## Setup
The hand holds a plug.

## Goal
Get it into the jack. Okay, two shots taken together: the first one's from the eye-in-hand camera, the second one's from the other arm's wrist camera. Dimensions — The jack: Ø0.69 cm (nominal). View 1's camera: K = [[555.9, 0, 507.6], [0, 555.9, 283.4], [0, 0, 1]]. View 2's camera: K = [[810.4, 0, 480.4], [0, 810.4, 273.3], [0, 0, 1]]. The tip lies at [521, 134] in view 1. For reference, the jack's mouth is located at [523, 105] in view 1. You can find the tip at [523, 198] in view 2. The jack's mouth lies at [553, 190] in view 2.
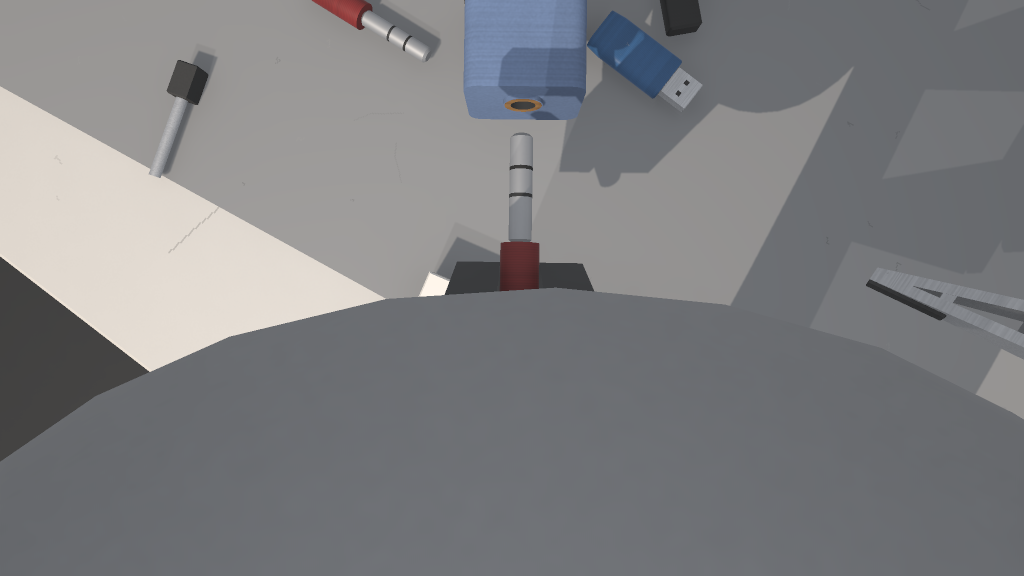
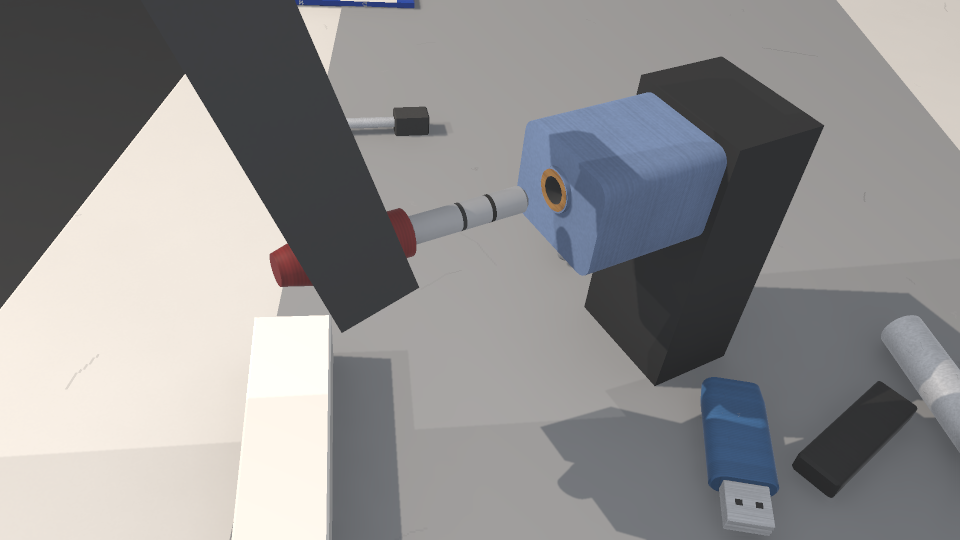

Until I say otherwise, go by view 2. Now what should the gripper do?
It's lined up and straight, so guide it straight in.
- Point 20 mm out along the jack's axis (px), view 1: [522, 177]
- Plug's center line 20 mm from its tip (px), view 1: [520, 207]
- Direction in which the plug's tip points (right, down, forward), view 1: [0.02, -1.00, 0.02]
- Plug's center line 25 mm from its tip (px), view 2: [426, 226]
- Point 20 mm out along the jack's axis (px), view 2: [479, 211]
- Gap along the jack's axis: 8.2 mm
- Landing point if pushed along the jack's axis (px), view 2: [552, 189]
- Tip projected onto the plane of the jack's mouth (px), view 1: [522, 105]

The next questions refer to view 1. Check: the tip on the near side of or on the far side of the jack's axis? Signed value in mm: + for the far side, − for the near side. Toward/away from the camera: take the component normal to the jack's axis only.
0.0
